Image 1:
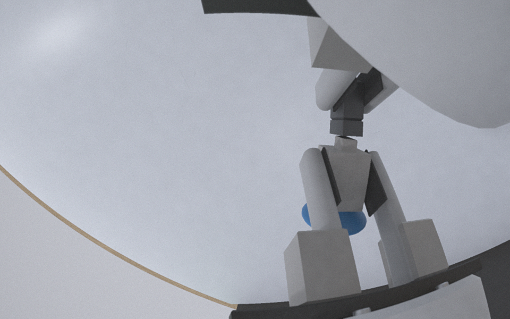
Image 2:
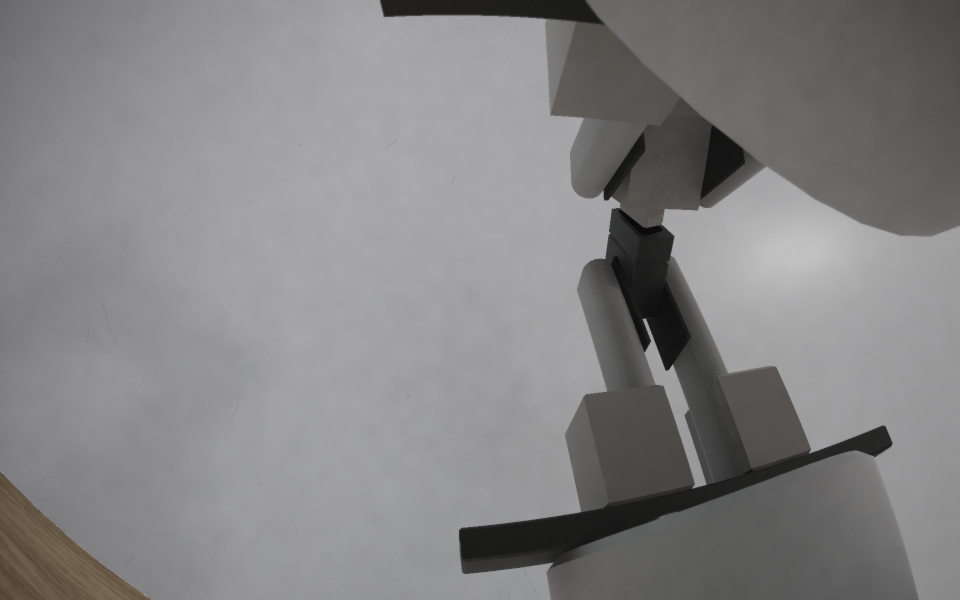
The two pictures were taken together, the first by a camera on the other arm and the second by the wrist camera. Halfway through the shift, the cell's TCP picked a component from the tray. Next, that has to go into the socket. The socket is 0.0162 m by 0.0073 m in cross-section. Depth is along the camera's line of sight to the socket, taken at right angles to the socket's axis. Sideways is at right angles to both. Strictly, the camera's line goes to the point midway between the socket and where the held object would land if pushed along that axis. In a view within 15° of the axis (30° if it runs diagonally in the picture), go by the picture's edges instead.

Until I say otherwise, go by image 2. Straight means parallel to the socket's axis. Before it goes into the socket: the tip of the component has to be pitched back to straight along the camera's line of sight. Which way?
Away from the lens
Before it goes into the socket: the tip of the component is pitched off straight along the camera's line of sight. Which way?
Toward the lens
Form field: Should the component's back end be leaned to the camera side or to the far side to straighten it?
The back end should be leaned 4.3° to the camera side.
